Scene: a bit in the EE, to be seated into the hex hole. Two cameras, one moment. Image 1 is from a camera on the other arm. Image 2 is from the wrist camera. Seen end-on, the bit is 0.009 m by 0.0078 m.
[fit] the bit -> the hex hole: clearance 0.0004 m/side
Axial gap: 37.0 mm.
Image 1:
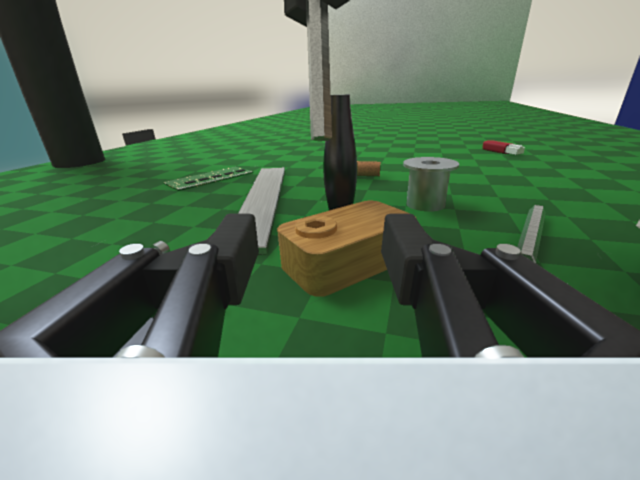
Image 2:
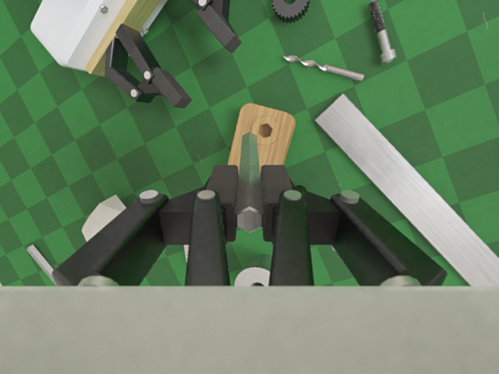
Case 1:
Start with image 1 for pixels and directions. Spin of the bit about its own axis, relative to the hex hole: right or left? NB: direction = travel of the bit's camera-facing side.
Right

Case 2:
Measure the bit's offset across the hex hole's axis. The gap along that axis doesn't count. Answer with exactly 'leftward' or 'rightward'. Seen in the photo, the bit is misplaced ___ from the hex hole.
rightward

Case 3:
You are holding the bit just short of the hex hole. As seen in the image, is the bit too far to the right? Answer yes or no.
Yes

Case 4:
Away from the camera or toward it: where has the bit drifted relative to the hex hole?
Away from it

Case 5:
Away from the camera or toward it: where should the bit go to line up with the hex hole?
Toward it

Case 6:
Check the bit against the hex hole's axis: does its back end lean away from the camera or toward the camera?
Away

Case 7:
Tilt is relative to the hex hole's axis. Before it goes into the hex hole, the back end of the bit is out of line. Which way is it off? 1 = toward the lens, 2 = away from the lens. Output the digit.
2
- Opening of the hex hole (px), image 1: (315, 223)
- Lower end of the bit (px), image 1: (321, 139)
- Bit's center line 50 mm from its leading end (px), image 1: (317, 11)
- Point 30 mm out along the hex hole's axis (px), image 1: (312, 158)
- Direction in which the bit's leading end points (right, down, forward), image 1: [0.03, 0.99, 0.10]
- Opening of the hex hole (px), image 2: (265, 130)
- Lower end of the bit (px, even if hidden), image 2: (249, 139)
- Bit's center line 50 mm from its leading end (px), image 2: (249, 181)
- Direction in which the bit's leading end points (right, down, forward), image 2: [0.00, -0.47, 0.88]
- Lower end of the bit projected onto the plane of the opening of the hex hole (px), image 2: (262, 137)
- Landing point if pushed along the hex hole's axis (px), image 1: (324, 221)

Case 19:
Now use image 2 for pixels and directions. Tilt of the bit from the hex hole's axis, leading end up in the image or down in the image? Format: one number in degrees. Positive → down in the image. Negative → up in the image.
-15

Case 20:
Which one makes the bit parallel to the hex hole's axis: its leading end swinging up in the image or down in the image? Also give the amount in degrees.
Down, 15°
